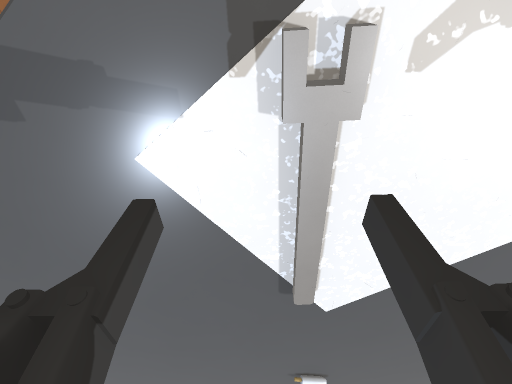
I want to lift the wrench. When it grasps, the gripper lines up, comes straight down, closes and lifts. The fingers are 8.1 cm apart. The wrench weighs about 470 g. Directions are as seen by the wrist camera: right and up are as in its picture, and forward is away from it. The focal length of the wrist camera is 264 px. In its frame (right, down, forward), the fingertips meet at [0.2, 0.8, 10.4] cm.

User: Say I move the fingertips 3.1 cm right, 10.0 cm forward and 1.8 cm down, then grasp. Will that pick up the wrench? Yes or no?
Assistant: Yes
